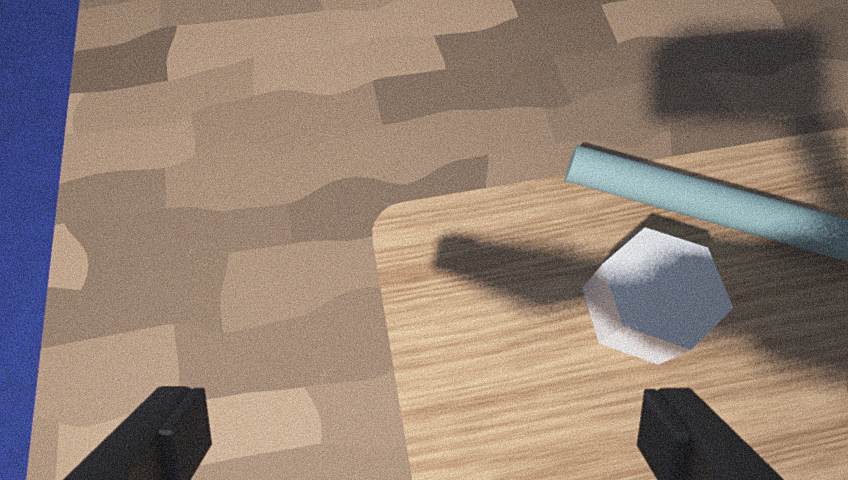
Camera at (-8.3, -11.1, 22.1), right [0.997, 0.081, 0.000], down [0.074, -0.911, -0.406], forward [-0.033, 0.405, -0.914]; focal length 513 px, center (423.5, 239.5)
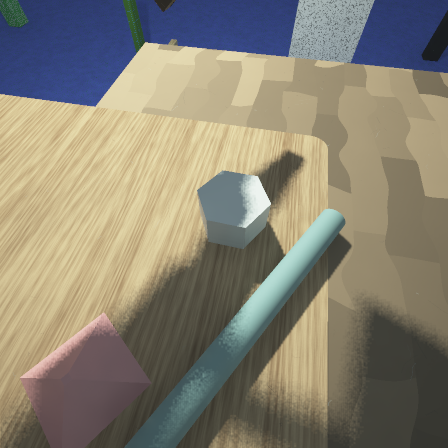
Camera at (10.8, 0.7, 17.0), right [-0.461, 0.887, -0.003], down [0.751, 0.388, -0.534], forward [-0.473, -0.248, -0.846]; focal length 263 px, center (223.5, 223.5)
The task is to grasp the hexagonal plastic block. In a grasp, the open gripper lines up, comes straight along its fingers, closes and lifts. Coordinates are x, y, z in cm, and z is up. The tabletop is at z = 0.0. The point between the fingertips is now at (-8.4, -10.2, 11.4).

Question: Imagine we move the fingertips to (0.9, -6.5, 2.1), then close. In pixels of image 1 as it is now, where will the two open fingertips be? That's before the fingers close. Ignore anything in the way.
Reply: (561, 356) and (781, 357)

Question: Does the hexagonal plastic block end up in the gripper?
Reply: No

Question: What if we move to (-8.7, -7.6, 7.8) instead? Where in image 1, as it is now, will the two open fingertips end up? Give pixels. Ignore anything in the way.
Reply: (271, 328) and (571, 329)

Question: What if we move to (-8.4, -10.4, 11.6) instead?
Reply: (204, 423) and (642, 424)
